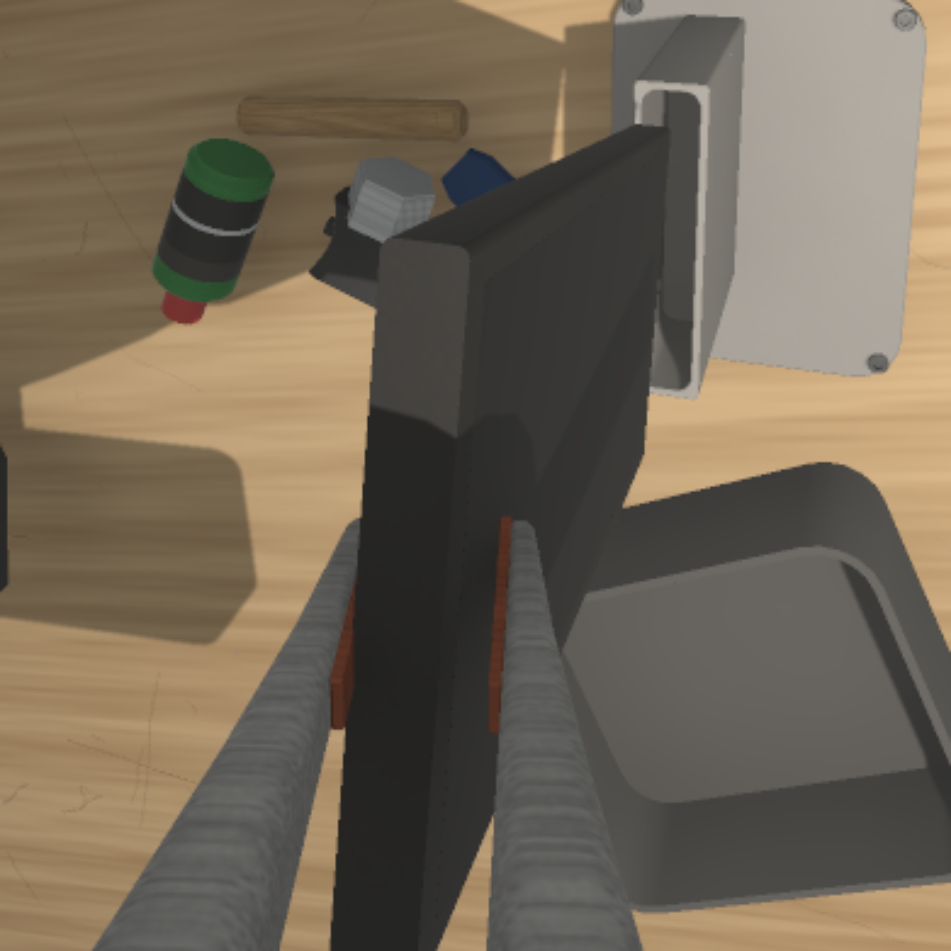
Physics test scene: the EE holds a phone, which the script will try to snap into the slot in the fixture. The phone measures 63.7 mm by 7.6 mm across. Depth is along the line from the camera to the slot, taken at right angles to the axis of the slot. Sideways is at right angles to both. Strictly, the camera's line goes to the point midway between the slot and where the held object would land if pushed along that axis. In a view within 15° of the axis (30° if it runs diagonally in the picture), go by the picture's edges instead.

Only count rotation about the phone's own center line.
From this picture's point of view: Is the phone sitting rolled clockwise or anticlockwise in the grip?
Clockwise
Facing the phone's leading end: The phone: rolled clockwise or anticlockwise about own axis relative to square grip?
Anticlockwise
